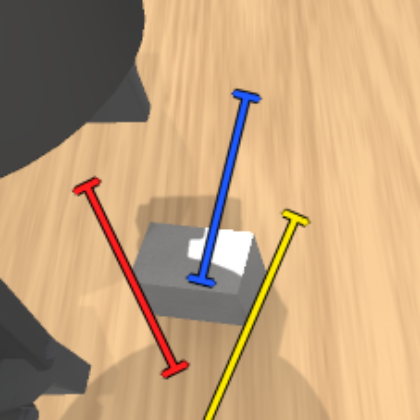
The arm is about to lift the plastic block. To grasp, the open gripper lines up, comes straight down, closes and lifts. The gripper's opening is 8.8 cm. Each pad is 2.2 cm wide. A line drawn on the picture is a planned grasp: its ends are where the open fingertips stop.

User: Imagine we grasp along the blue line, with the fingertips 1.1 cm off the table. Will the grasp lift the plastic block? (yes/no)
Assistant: no
